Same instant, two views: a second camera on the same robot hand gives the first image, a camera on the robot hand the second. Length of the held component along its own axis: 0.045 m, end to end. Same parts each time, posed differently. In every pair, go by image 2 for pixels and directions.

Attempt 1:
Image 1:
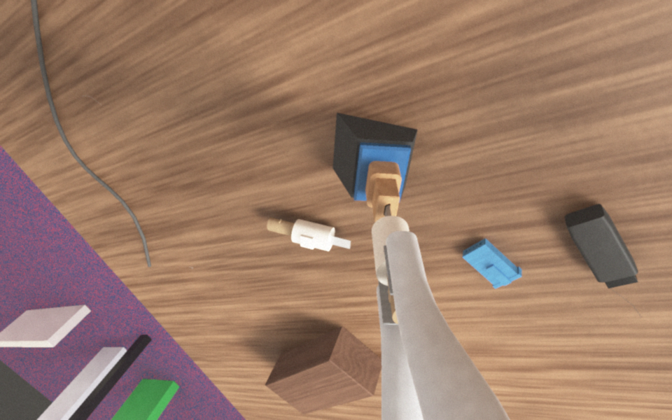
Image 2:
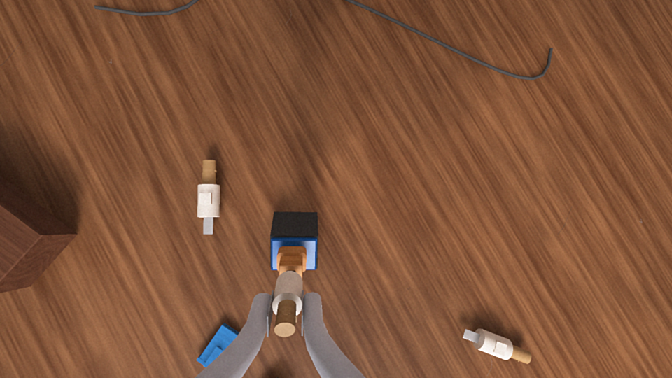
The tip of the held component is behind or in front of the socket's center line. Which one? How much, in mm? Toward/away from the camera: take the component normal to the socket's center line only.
0 mm

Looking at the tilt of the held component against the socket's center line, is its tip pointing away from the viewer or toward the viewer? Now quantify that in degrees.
0.0°
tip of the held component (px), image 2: [290, 272]
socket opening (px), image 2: [290, 272]
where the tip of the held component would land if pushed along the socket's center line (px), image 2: [290, 272]
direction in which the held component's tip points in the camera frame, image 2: [-0.09, -0.21, 0.97]

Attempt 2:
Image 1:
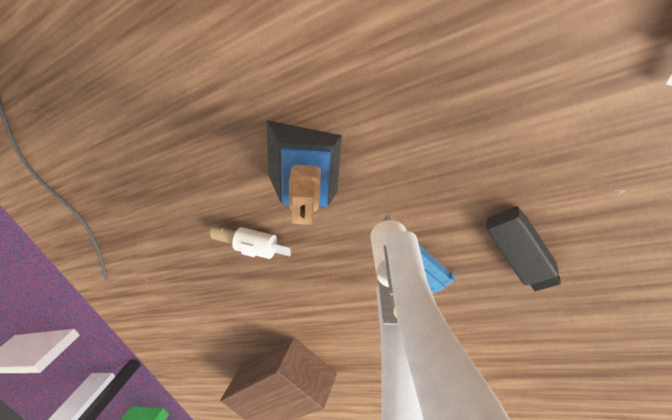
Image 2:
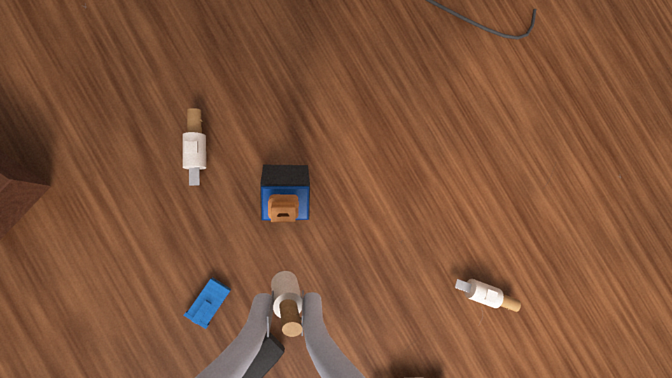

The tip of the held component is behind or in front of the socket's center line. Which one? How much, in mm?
behind, 30 mm

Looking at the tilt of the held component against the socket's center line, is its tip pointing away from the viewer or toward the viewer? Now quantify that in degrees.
0.0°
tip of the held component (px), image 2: [282, 272]
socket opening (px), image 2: [283, 214]
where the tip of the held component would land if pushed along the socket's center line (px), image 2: [282, 270]
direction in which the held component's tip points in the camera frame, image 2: [-0.25, -0.21, 0.95]

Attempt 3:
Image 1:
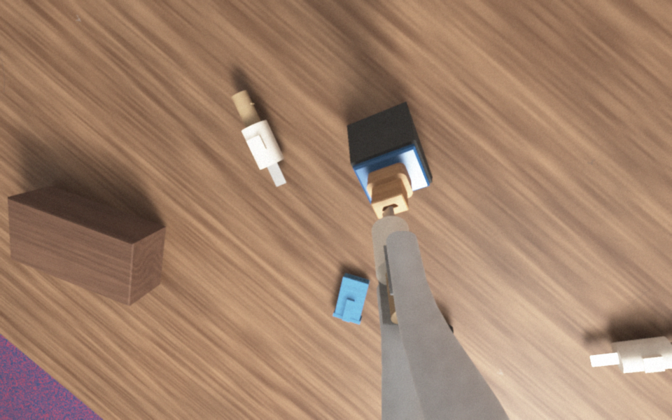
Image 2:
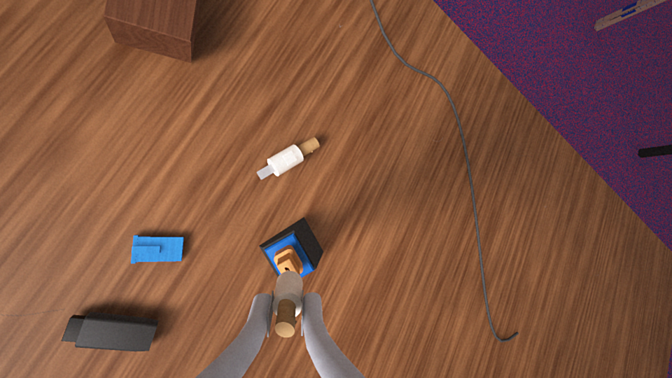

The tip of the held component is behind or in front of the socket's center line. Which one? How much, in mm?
in front, 1 mm

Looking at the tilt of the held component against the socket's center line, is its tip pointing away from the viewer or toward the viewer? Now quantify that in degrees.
toward, 6.3°
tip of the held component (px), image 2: [290, 272]
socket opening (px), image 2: [288, 272]
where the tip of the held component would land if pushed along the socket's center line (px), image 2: [290, 269]
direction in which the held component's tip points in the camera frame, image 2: [-0.09, -0.21, 0.97]

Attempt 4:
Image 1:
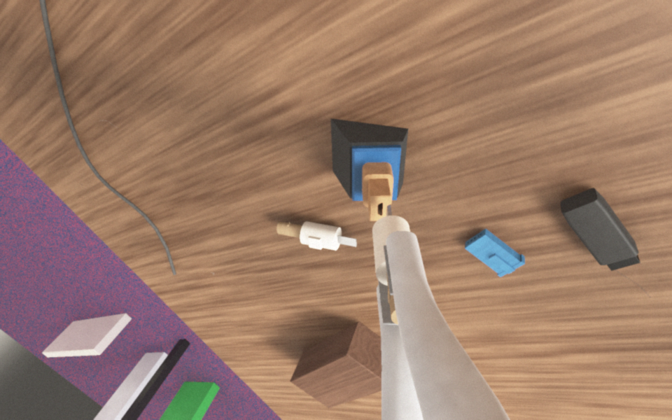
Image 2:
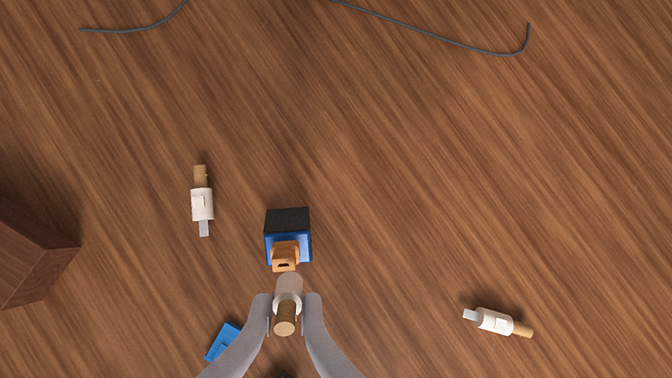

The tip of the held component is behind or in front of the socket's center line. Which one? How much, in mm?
behind, 1 mm

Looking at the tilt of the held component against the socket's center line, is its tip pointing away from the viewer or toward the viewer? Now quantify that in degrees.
away, 0.5°
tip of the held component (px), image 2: [291, 273]
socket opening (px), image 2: [283, 265]
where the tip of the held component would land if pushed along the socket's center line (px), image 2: [291, 268]
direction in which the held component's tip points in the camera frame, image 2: [-0.08, -0.19, 0.98]
